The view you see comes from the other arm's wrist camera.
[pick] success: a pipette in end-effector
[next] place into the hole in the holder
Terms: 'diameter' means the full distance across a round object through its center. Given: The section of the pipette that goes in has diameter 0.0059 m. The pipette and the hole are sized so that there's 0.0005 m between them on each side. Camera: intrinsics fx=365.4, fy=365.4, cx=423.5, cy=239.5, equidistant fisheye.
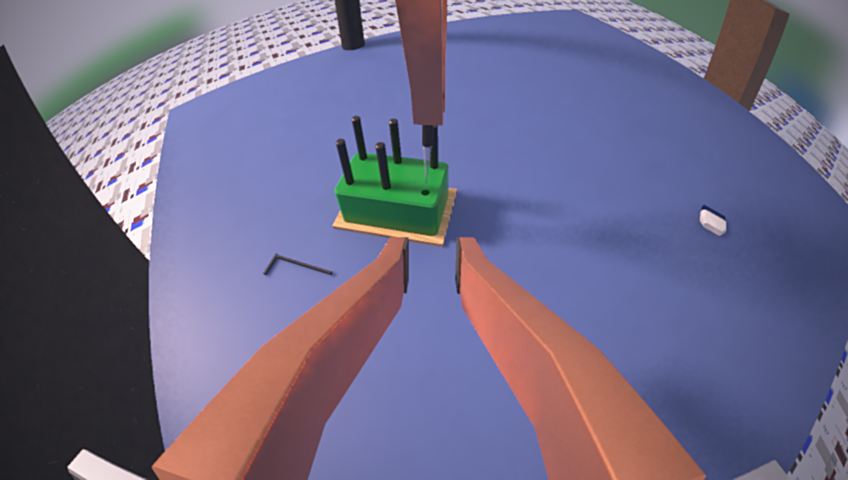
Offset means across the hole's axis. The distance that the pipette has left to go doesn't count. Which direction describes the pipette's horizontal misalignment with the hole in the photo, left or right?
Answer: Right
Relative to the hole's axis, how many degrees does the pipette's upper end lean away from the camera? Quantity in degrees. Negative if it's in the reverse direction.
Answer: 6
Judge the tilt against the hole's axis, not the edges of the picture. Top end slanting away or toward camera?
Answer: away
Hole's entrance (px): (425, 192)
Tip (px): (426, 183)
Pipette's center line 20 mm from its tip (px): (426, 161)
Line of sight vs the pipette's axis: 53°
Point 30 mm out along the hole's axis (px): (423, 163)
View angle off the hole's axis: 45°
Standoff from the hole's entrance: 10.1 mm
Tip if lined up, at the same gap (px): (424, 183)
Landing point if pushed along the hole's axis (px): (426, 192)
